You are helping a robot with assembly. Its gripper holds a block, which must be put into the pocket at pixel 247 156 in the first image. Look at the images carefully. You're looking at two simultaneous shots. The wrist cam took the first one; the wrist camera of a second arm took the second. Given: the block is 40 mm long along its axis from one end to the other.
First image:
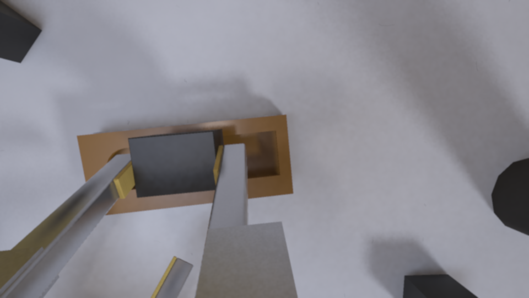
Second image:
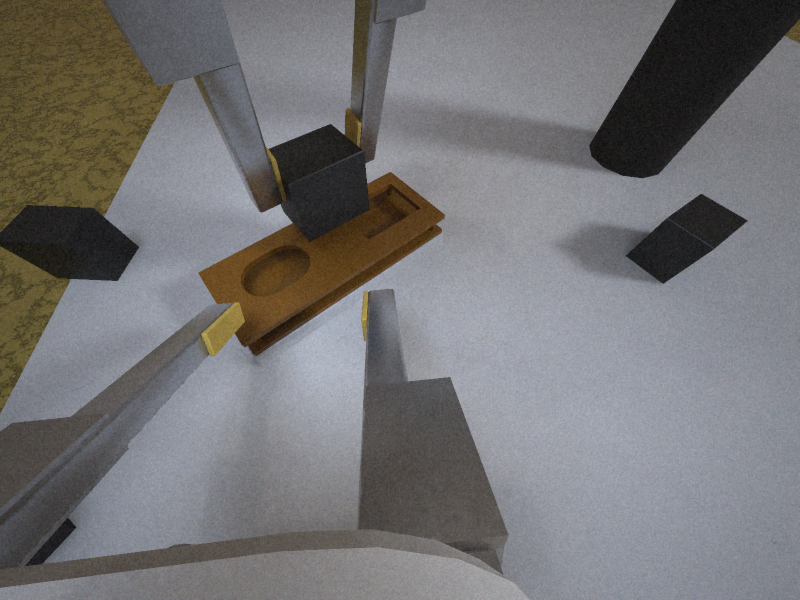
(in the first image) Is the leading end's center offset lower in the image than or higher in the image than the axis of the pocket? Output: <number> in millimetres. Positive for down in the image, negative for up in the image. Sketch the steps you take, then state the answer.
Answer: Leading end at (192, 154), pocket at (247, 156)
Gap along the axis ≈ 14.7 mm
Pushed straight in, it lands at (197, 152)
Its miss has a component of 4.4 px up in the image
Scale that way ≈ 1.36 px/mm
Offset = 4.4 / 1.36 = 3.2 mm
=> -3.2
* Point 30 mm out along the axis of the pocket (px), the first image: (246, 162)
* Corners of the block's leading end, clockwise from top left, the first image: (157, 135), (221, 129), (226, 173), (163, 179)
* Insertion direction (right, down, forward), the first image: [-0.06, -0.12, 0.99]
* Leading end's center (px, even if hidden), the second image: (327, 211)
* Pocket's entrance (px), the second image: (380, 209)
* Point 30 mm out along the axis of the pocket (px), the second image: (378, 171)
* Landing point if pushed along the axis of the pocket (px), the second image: (331, 228)
